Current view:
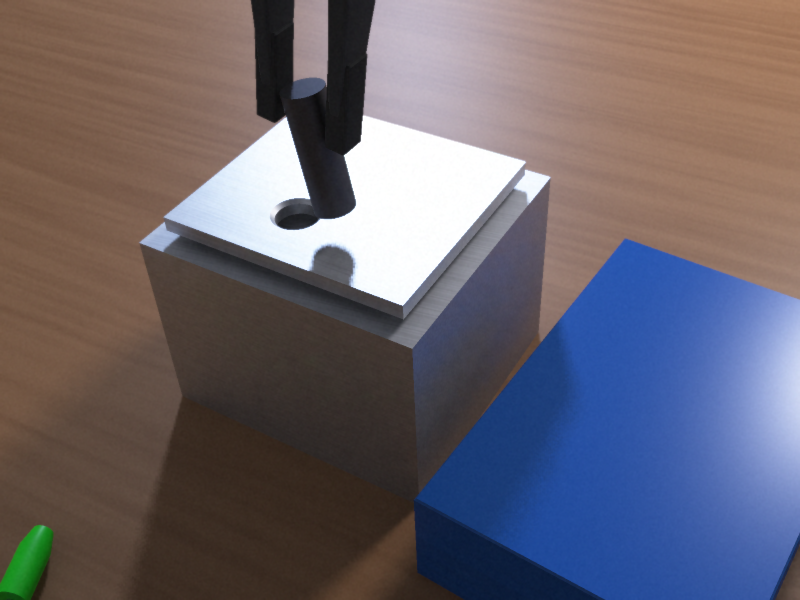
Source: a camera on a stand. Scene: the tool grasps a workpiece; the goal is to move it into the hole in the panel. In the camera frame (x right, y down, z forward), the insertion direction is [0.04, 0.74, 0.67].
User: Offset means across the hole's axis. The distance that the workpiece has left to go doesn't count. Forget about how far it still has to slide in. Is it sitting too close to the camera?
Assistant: Yes

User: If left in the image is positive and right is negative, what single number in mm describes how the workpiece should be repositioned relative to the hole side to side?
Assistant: +12.3 mm

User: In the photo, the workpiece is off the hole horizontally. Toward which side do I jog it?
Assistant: The left side

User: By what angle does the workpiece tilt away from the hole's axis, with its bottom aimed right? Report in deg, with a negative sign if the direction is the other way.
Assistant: 8

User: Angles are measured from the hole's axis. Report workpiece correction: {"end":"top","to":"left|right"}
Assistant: {"end":"top","to":"right"}

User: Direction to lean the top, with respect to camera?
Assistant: Toward the camera.

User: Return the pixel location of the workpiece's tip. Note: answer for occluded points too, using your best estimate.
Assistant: (335, 207)

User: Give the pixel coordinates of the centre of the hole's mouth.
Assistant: (296, 213)

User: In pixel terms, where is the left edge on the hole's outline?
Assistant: (274, 216)

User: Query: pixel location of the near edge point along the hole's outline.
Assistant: (297, 227)

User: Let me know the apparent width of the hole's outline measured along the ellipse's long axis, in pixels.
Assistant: 45 px

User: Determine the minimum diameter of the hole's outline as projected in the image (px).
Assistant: 27 px

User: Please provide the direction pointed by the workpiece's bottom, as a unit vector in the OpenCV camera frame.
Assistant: [0.19, 0.79, 0.58]

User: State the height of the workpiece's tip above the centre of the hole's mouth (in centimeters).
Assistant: 0.78 cm

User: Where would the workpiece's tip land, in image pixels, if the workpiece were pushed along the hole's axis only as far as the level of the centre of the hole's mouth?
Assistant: (337, 227)

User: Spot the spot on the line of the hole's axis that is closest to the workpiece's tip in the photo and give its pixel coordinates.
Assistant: (293, 193)
